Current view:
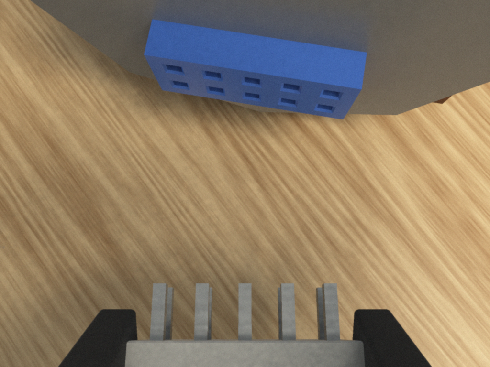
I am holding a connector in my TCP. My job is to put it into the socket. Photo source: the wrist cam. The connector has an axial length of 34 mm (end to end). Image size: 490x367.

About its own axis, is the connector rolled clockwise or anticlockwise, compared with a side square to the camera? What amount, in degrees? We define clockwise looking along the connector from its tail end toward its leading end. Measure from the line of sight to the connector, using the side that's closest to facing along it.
0°
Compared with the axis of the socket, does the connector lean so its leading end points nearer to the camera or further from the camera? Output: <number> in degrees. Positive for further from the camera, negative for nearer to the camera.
8
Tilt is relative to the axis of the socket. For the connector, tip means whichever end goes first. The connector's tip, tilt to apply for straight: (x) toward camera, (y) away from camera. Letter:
x
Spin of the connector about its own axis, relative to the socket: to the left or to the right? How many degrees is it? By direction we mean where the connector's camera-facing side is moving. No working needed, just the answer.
0°
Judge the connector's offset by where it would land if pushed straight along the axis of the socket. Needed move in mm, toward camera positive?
2.1 mm
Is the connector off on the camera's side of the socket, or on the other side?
the other side
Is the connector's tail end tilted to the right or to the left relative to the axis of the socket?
Right
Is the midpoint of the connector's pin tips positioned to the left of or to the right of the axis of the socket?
Right
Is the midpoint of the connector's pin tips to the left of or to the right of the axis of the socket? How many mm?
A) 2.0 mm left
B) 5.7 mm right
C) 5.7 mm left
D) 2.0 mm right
B
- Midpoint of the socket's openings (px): [251, 89]
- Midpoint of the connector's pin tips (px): [244, 286]
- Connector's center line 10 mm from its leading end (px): [244, 339]
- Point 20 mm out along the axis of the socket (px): [234, 182]
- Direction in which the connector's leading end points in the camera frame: [0.00, -0.95, 0.31]
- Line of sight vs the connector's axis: 85°
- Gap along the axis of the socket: 39.8 mm
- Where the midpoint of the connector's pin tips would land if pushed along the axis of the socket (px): [277, 98]
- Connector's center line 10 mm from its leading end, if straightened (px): [236, 337]
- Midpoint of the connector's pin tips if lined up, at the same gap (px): [216, 281]
